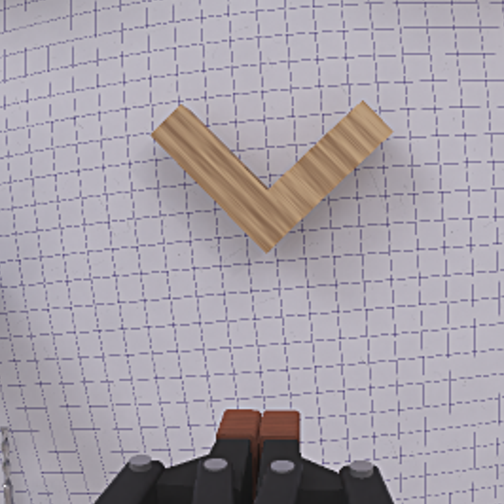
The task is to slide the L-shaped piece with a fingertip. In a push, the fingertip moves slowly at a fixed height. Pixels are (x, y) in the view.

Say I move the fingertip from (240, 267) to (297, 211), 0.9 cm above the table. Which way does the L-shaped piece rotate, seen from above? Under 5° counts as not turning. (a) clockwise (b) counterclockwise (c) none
b
